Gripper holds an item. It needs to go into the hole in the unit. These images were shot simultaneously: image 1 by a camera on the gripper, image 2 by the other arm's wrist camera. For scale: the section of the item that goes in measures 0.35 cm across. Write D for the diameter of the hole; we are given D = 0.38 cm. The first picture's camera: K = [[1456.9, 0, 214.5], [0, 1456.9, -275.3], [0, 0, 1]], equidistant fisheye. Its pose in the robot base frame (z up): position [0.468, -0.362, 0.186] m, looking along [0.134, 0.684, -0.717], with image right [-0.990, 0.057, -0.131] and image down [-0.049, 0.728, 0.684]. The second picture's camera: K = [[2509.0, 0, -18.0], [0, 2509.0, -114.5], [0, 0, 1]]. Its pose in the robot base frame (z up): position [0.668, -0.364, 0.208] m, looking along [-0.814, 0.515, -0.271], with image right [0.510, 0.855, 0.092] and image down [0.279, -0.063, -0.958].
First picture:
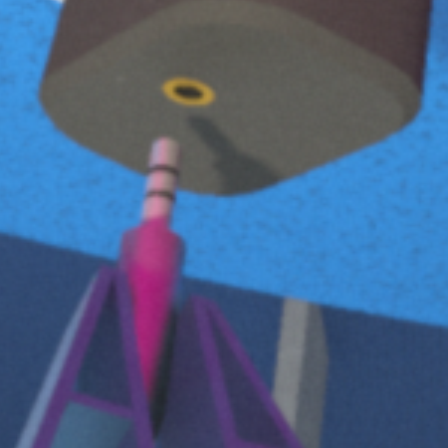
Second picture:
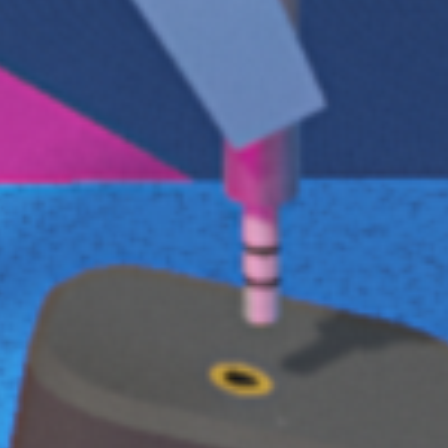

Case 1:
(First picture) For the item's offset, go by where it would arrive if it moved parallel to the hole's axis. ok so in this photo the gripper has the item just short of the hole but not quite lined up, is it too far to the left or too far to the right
too far to the left
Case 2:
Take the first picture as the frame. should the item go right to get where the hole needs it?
yes
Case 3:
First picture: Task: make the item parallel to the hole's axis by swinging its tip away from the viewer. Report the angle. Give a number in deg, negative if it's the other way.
-11
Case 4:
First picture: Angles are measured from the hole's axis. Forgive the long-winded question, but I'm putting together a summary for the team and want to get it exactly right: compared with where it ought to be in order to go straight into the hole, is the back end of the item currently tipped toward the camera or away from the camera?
Toward
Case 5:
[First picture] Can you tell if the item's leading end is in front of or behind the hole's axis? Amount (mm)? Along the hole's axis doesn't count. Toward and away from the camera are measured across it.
0.3 mm behind
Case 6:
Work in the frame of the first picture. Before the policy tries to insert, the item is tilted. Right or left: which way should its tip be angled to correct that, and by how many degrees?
Right, 3 degrees
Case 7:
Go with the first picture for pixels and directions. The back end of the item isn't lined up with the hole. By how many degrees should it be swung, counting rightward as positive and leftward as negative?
-3°
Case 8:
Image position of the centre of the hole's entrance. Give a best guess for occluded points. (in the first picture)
[188, 92]
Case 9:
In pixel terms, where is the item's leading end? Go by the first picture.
[168, 144]
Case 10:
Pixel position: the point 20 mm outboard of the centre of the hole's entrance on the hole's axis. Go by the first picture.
[155, 244]
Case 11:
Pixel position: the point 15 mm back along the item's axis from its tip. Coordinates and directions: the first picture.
[152, 251]
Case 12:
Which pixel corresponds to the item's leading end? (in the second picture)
[262, 319]
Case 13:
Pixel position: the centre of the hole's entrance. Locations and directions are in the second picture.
[240, 379]
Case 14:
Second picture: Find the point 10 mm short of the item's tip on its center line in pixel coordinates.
[262, 227]
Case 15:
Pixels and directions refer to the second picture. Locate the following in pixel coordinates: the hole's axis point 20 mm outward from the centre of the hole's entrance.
[280, 197]
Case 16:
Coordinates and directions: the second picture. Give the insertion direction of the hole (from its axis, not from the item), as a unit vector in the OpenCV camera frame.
[-0.16, 0.95, 0.28]
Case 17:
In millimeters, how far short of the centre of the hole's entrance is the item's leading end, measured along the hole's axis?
7.2 mm
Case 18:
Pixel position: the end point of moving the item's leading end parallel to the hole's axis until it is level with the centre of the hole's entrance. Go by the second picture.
[248, 384]
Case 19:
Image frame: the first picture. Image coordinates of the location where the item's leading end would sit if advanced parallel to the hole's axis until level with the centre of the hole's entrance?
[179, 91]
